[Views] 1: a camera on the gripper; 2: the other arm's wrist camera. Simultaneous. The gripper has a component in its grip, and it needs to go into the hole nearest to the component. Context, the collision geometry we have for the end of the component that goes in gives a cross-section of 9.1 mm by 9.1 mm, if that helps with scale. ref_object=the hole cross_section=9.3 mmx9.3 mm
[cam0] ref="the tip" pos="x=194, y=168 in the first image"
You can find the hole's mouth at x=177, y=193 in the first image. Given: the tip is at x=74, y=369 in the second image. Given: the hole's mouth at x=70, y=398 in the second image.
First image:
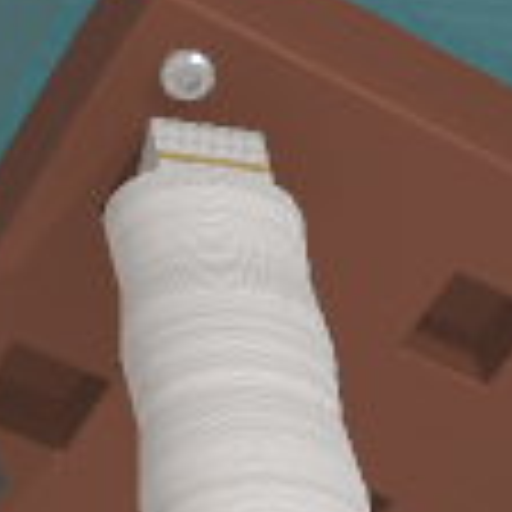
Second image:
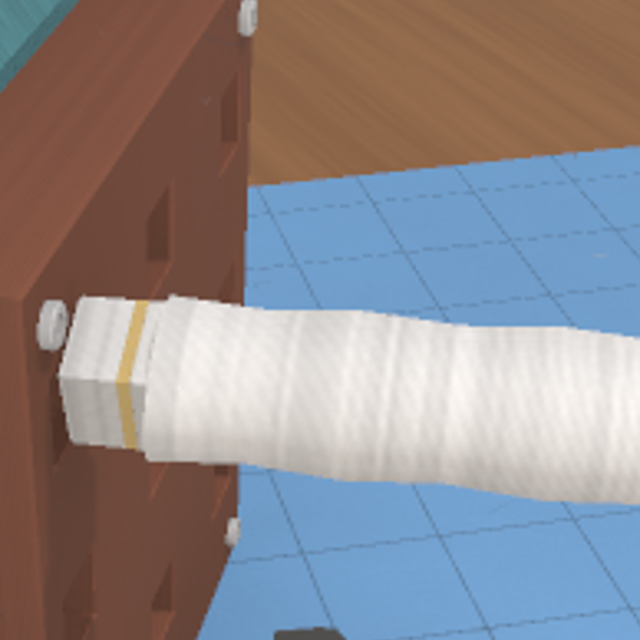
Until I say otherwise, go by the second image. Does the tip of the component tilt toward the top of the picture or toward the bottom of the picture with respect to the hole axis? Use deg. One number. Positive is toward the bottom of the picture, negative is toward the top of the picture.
3

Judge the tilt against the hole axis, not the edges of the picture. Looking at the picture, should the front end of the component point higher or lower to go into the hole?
higher

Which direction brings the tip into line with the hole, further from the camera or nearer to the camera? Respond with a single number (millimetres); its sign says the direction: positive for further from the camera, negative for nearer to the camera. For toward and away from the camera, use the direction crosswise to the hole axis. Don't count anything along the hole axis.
1.9

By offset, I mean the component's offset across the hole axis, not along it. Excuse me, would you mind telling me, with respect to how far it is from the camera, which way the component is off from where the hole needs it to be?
Too near the camera

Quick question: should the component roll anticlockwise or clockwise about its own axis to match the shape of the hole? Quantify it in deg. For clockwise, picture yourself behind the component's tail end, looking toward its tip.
17° clockwise

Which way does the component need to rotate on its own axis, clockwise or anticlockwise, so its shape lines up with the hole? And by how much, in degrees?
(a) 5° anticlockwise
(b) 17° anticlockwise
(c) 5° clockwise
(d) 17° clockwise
d

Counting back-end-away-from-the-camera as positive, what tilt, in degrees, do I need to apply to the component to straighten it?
-4 degrees

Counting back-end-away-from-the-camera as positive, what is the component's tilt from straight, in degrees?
4 degrees

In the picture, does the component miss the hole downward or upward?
It misses upward in the picture.

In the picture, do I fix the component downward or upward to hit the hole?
Fix it downward in the picture.

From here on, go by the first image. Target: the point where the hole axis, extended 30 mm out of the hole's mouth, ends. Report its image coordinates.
x=185, y=420

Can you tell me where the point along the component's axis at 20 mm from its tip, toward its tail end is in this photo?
x=222, y=320

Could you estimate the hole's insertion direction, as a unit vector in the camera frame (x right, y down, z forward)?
[-0.11, -0.66, 0.74]

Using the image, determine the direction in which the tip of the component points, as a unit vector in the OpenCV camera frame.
[-0.18, -0.69, 0.70]

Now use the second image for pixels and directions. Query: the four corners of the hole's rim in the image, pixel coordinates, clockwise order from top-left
x=84, y=326, x=88, y=412, x=55, y=470, x=50, y=381

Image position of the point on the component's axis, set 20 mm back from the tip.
x=302, y=390

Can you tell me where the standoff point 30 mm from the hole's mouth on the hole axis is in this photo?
x=407, y=449

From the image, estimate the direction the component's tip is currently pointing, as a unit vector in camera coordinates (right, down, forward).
[-0.97, -0.11, 0.20]

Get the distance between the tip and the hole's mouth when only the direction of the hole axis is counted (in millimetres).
0.6

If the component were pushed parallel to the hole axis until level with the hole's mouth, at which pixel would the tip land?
x=68, y=368

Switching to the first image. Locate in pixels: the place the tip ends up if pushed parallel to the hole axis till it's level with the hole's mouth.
x=194, y=164

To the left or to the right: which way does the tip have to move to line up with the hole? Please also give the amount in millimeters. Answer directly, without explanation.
1.5 mm left

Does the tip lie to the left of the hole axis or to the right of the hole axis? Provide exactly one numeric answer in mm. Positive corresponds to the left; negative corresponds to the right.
-1.5
